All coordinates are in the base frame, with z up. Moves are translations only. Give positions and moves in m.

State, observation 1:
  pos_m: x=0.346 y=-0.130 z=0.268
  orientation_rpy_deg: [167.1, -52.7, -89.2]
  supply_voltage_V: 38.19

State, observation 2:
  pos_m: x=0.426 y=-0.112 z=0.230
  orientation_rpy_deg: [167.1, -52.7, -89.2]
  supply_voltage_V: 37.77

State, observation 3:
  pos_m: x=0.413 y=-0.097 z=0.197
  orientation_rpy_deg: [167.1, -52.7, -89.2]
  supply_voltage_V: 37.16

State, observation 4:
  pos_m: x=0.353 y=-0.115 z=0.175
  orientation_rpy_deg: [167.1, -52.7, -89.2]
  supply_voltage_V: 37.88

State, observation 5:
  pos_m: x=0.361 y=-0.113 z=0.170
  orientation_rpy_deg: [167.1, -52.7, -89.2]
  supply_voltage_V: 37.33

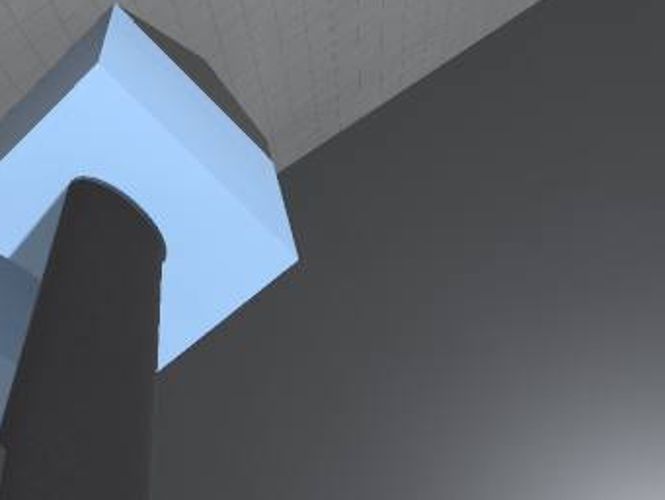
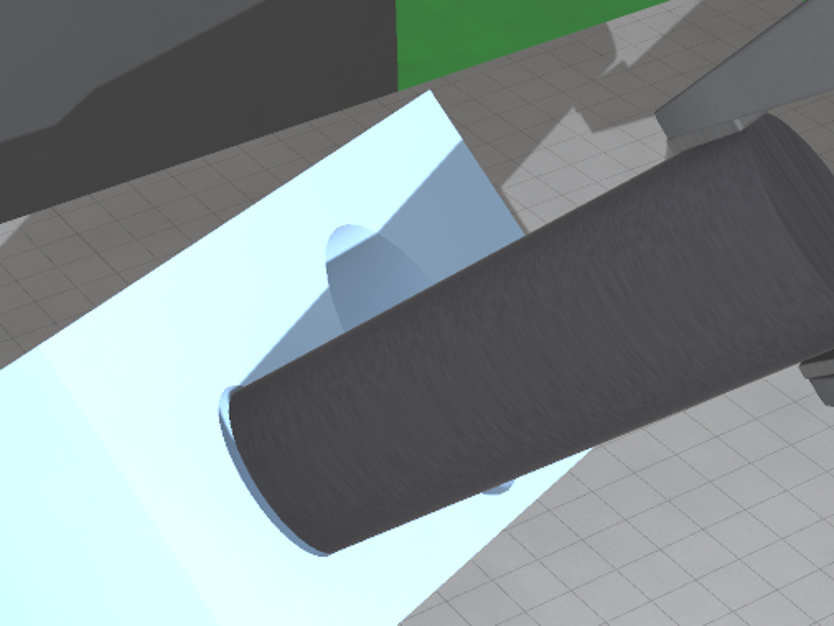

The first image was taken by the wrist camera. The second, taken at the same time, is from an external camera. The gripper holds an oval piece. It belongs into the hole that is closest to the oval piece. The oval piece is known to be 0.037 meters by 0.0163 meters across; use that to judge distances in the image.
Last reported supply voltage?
37.33 V
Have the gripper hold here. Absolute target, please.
x=0.361 y=-0.113 z=0.170
